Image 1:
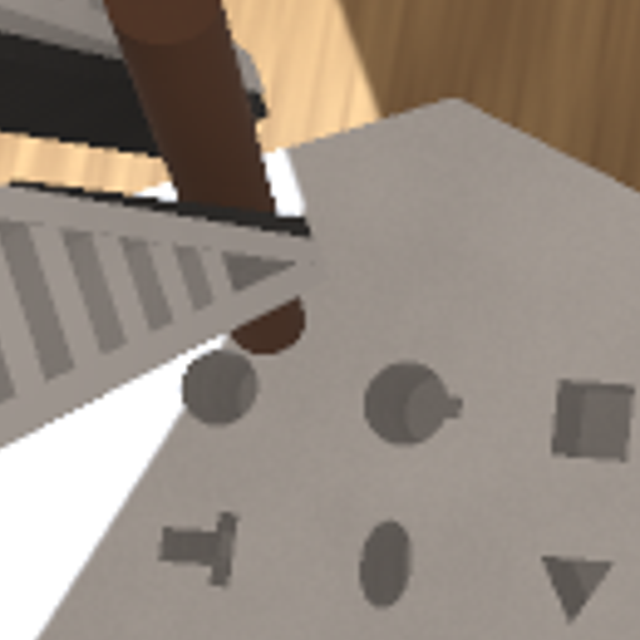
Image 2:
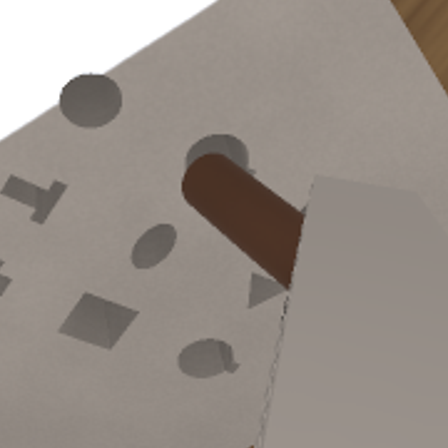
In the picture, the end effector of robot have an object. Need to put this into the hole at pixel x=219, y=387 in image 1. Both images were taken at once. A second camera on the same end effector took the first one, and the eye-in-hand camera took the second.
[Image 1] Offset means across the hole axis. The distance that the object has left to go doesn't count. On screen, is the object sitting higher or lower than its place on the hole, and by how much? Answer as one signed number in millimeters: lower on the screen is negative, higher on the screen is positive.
+7.8 mm
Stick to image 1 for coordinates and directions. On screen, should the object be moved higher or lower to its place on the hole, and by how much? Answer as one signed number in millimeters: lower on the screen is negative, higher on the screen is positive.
-7.8 mm
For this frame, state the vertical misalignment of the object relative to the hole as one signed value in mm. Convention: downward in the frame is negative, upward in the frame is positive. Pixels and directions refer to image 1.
+7.8 mm
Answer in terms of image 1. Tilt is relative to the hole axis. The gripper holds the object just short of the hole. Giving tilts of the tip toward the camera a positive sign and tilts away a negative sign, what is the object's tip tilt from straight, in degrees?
-9°
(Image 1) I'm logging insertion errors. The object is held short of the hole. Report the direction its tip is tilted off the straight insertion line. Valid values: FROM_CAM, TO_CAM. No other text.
FROM_CAM
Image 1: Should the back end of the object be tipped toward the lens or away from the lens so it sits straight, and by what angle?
Away from the lens, 9°
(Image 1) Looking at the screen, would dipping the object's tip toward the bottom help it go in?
No
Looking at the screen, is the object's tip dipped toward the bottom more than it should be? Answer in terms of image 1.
Yes
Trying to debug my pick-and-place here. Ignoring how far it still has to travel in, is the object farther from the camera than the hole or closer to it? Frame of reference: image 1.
Closer
